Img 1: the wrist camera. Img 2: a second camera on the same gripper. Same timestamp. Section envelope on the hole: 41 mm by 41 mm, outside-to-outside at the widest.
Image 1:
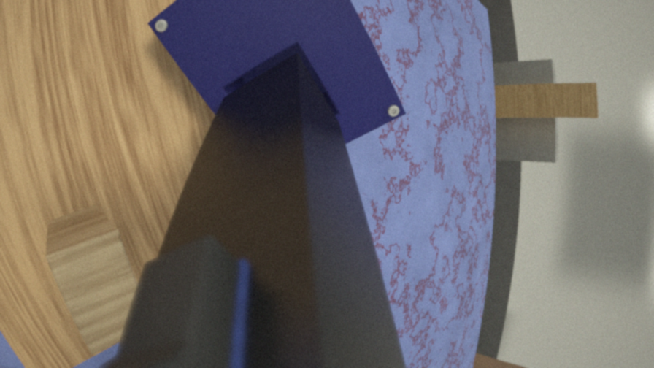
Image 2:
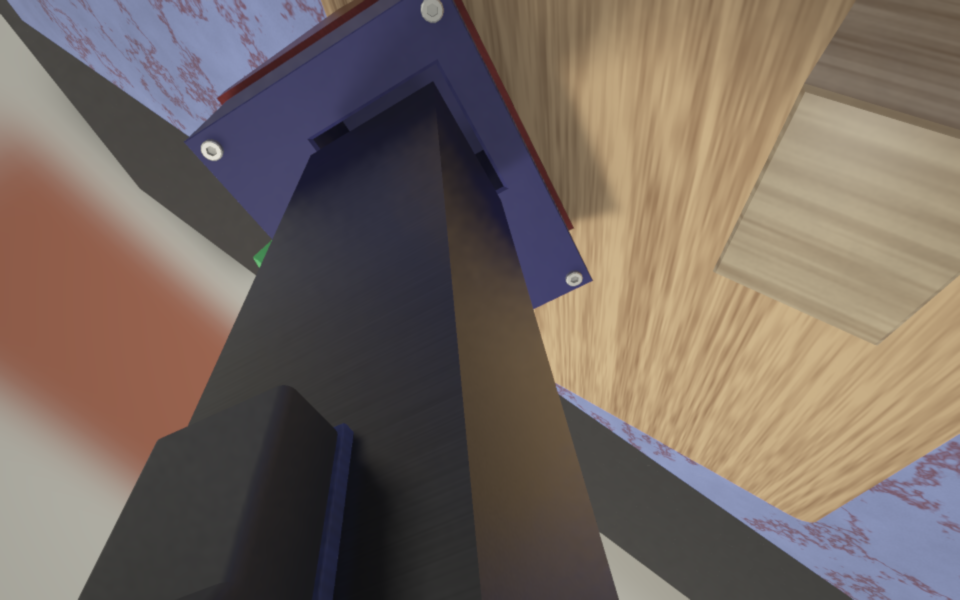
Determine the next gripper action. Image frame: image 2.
It's lined up and straight, so slide it straight in.

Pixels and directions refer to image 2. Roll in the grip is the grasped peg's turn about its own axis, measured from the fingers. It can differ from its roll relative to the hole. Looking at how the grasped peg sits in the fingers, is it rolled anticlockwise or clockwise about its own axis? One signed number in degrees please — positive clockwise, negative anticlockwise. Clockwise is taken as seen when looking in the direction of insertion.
-3
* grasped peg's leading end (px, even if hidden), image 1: (282, 108)
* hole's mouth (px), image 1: (281, 101)
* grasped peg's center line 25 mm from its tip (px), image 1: (280, 132)
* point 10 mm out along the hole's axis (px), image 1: (280, 109)
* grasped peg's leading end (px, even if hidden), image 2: (410, 177)
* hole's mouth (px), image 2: (412, 164)
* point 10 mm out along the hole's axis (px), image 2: (412, 178)
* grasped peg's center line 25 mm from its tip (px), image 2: (408, 217)
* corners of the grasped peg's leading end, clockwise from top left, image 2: (317, 155), (431, 86), (495, 197), (392, 253)
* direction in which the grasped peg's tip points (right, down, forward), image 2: [-0.09, -0.58, 0.81]
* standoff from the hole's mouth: 9.3 mm
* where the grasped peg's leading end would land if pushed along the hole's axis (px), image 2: (410, 165)
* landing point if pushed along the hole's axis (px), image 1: (282, 101)
